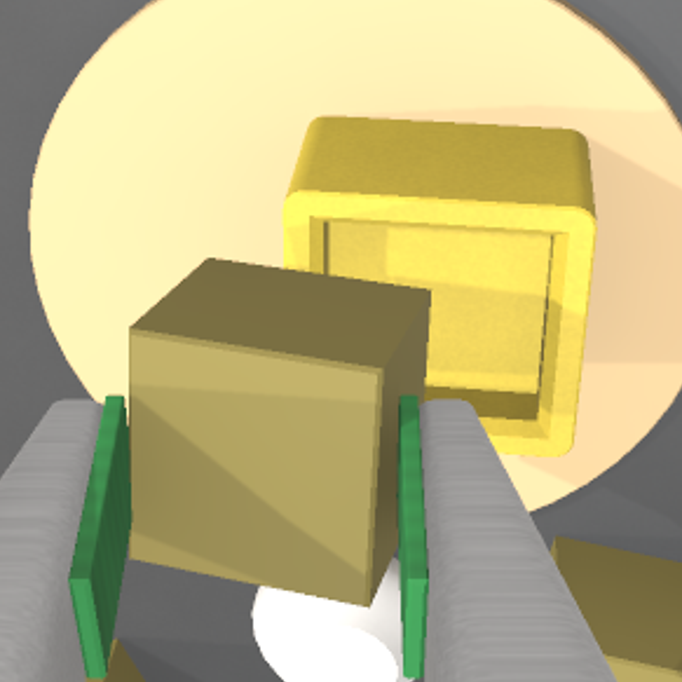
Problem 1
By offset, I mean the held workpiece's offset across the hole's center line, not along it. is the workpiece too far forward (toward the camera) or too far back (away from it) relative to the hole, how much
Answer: too far back, 1.9 mm

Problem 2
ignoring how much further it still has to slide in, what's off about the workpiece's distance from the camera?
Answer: it's too far

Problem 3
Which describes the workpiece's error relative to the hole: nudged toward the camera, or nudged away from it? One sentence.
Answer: It's nudged away from the camera.

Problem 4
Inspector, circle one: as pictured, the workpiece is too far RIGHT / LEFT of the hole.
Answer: Left

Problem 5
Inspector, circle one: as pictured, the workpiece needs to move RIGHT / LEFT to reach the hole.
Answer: Right

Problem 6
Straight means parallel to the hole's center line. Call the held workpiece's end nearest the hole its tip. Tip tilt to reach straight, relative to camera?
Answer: 10° toward the camera.

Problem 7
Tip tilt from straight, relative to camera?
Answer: 10° away from the camera.

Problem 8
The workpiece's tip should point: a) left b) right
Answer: a
